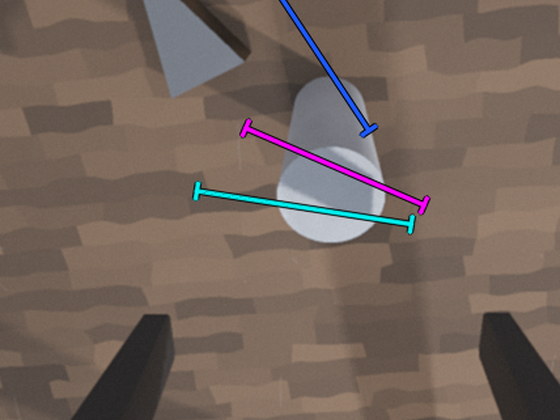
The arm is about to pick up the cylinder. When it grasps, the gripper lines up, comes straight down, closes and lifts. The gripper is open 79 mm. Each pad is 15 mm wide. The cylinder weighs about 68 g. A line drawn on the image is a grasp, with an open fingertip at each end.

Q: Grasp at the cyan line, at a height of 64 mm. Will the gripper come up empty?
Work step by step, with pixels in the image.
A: Open fingertips: [196, 191] and [411, 224]
Way in: clear.
The fingers overlap it by 17 mm from their tips.
They meet a corner or a slope.
That's too steep for friction to hold.
Answer: Yes.
